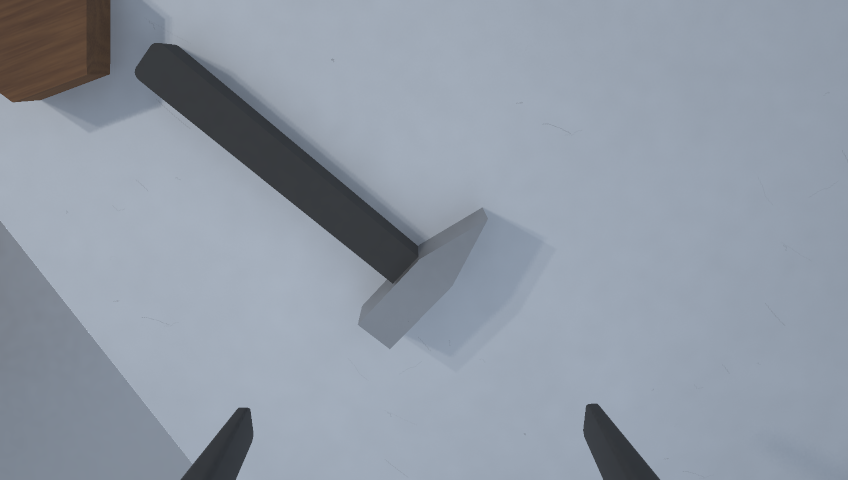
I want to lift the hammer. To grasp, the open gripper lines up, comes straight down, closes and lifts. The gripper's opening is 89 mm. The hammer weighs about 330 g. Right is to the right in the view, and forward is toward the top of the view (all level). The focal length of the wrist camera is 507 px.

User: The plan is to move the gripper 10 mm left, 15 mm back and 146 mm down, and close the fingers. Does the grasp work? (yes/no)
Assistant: yes
